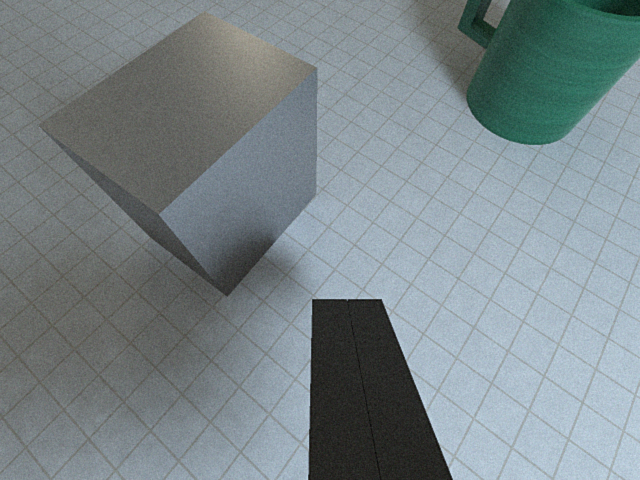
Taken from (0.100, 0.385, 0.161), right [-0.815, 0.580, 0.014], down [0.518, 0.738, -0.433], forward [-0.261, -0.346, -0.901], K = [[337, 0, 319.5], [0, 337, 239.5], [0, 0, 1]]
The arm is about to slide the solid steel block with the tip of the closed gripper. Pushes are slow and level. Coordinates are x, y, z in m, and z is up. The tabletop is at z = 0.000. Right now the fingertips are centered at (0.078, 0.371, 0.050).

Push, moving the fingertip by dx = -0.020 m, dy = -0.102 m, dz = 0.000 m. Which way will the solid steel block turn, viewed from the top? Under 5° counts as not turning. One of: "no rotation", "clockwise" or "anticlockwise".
anticlockwise

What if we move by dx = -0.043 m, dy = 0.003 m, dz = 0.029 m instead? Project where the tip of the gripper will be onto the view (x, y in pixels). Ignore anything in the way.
(482, 220)

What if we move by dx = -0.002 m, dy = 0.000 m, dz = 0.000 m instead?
(350, 319)

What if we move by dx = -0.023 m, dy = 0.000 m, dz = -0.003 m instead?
(396, 286)

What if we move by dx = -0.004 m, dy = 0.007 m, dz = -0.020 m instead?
(362, 343)

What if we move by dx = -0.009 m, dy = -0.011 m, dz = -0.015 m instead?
(344, 292)

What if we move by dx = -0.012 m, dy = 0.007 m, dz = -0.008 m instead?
(381, 323)

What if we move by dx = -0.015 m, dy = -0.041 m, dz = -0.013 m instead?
(313, 227)

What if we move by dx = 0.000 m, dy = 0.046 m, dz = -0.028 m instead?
(417, 445)
